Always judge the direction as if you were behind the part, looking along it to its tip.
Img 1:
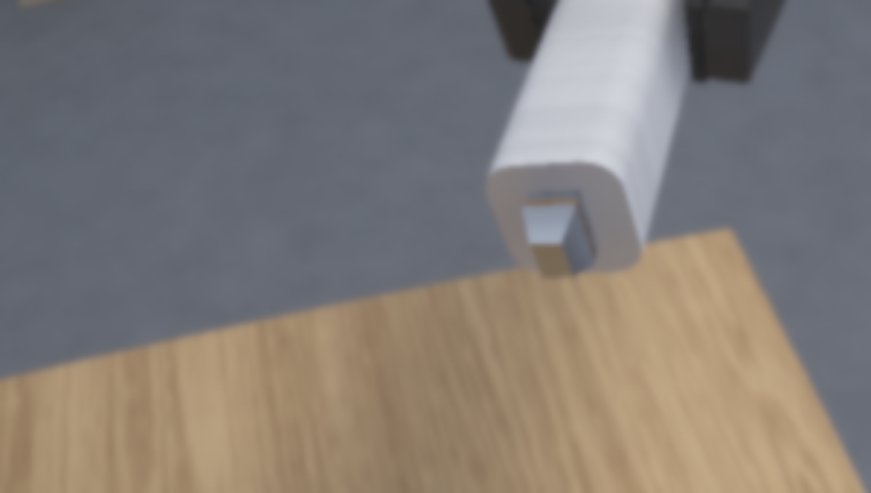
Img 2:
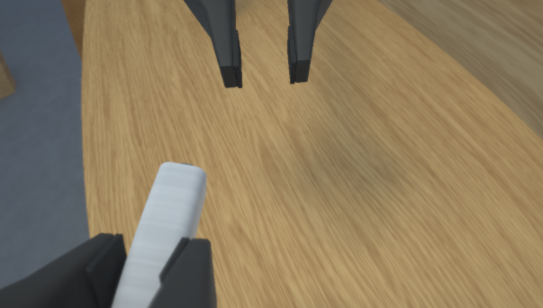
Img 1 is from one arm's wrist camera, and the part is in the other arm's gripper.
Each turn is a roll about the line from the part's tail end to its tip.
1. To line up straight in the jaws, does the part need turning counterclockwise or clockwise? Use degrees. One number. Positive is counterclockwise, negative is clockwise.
11.8
